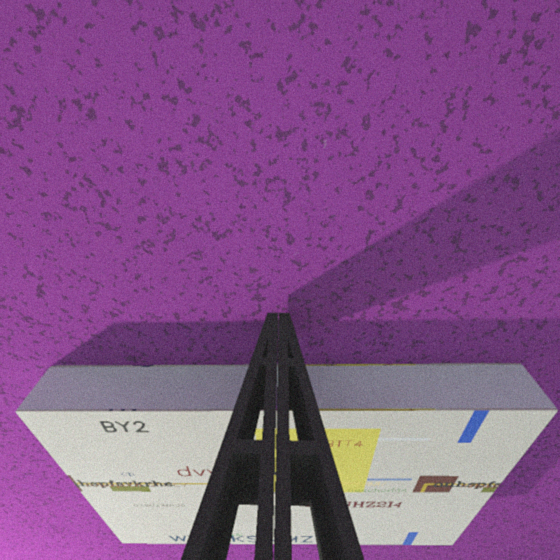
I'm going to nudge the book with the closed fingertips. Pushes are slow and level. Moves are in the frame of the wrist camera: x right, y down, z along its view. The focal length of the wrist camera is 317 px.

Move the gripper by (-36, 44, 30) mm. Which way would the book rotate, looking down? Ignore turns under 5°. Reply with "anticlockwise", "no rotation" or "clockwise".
anticlockwise

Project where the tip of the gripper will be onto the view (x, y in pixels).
(201, 412)

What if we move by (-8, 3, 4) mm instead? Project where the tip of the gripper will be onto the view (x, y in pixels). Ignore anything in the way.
(256, 336)

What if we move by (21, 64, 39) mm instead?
(320, 446)
